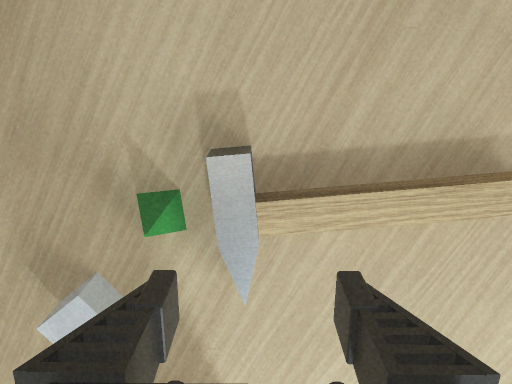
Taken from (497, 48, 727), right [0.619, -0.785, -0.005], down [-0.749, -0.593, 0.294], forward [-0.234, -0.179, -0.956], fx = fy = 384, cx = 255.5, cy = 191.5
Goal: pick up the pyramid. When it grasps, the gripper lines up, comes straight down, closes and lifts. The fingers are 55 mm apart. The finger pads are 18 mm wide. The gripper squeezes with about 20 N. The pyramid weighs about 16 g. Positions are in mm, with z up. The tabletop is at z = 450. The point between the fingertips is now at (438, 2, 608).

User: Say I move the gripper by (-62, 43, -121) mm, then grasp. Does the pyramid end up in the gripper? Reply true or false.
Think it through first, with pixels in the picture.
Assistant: Open fingertips: (108, 223) and (190, 224)
Their height above the table: 38 mm
Way in: clear.
The fingers overlap it by 7 mm from their tips.
Width at the pads: 7 mm
Once gripped, the pads press on it about 20° from head-on.
Weight: about 16 g
Center of mass: (158, 217), 0 mm horizontally from the middle of where it's gripped
The pads can hold that.
Answer: true

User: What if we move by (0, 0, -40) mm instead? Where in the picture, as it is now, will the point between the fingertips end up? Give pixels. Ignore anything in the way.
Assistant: (256, 247)

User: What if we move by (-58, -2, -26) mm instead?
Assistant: (180, 353)
